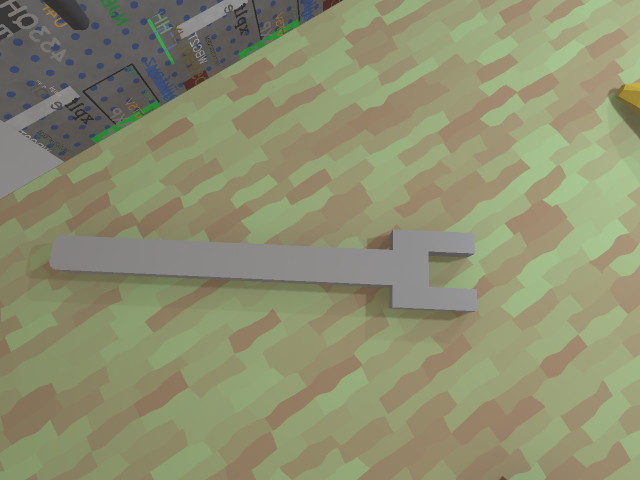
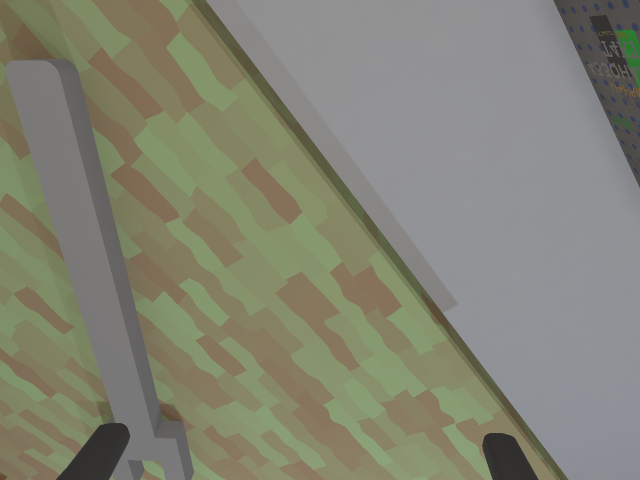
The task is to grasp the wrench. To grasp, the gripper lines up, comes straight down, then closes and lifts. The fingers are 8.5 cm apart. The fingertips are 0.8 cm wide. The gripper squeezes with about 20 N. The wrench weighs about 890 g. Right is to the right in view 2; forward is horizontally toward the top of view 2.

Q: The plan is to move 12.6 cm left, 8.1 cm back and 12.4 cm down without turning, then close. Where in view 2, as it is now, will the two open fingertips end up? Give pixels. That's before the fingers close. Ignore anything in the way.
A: [50, 340] and [185, 342]

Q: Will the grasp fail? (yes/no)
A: no

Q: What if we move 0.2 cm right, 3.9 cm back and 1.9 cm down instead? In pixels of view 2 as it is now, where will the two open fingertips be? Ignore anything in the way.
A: [184, 466] and [448, 475]

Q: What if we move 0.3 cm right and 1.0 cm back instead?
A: [149, 460] and [488, 471]

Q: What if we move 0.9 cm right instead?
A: [163, 433] and [521, 443]
